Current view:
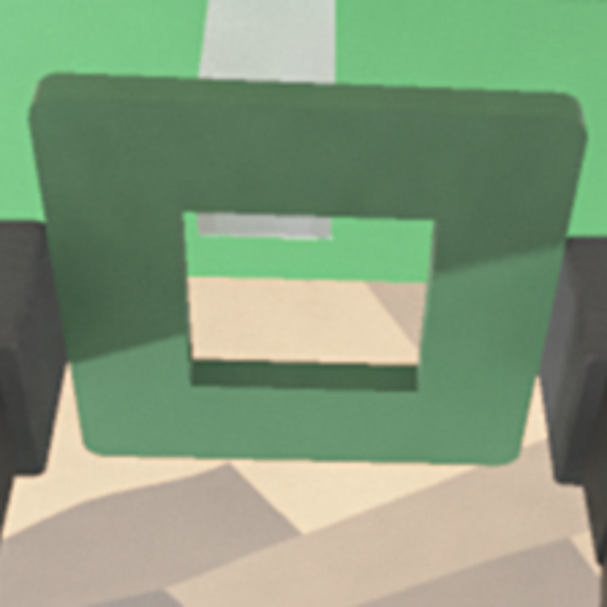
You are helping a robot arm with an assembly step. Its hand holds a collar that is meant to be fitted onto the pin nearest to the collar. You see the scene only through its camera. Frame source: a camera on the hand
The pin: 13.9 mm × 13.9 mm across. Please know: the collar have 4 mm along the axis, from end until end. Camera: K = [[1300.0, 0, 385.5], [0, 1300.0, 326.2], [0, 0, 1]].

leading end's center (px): (307, 280)
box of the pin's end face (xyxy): [212, 158, 313, 236]
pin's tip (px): (263, 198)
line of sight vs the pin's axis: 40.3°

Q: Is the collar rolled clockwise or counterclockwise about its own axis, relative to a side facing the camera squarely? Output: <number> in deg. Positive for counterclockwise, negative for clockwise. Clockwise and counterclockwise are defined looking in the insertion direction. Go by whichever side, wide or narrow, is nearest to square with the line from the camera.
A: 0.4
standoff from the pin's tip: 3.2 mm

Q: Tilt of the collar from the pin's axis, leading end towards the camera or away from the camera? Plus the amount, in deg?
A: 0.0°

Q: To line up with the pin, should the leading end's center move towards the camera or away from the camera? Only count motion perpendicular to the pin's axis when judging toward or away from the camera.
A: towards

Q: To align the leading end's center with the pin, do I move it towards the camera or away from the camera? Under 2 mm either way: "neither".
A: towards

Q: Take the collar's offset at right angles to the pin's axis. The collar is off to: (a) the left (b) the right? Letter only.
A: b
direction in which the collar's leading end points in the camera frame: [-0.02, -0.72, 0.70]
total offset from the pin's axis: 9.4 mm
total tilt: 0.4°
